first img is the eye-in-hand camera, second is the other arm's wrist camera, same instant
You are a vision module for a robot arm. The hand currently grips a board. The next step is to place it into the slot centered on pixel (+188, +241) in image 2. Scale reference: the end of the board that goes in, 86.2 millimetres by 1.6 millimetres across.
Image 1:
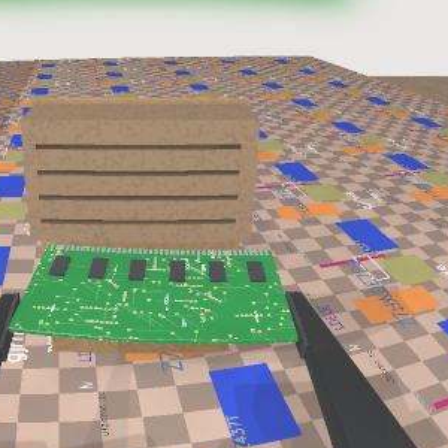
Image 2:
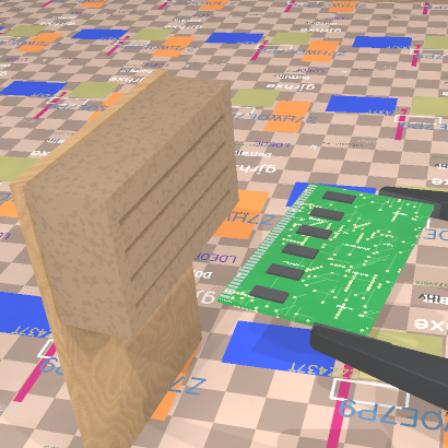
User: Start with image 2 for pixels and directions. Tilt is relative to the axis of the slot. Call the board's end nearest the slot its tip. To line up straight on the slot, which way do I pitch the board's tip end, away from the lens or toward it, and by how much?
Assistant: Toward the lens, 3°
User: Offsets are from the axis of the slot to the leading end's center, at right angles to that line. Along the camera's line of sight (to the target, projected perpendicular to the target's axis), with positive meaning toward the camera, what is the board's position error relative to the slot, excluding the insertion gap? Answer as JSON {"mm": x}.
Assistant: {"mm": -4}
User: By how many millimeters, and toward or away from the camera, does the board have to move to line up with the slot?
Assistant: 4 mm toward the camera.
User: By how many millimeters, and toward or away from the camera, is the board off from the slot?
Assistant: 4 mm away from the camera.
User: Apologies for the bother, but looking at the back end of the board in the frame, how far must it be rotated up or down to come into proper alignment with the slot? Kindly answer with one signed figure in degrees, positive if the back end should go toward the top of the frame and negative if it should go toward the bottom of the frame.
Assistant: +2°
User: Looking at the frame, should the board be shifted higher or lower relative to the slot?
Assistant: Lower
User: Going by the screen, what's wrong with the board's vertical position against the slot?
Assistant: It's high
